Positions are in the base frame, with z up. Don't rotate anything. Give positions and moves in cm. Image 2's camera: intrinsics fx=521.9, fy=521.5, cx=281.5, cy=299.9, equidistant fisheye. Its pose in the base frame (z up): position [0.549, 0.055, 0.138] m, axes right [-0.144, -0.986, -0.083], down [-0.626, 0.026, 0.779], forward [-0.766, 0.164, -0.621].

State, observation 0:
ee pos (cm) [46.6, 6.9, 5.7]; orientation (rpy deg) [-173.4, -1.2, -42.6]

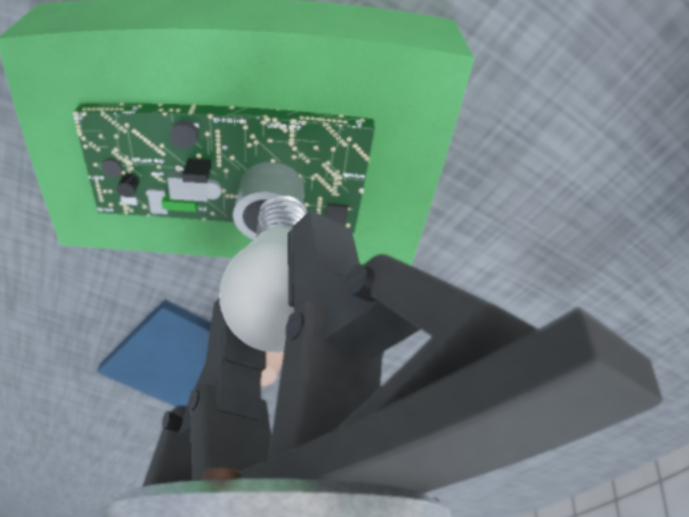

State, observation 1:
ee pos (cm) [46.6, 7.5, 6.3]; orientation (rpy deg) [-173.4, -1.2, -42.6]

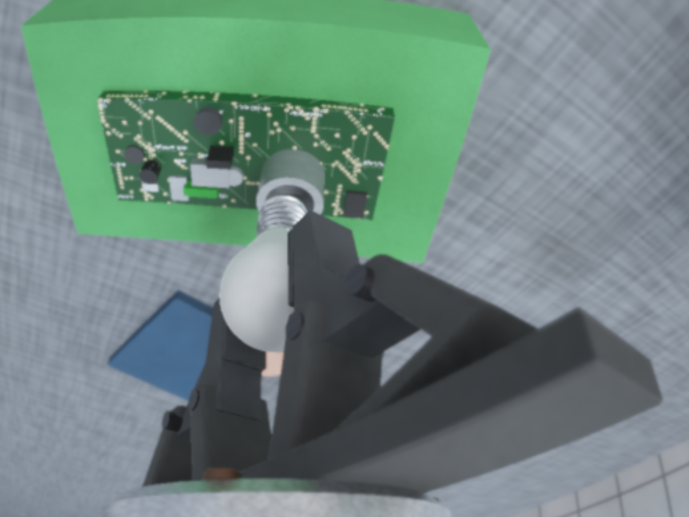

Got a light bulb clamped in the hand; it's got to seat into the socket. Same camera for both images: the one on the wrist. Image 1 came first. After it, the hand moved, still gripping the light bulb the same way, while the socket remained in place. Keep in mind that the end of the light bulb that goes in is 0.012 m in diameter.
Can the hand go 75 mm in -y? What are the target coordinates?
[46.6, 0.0, 6.3]
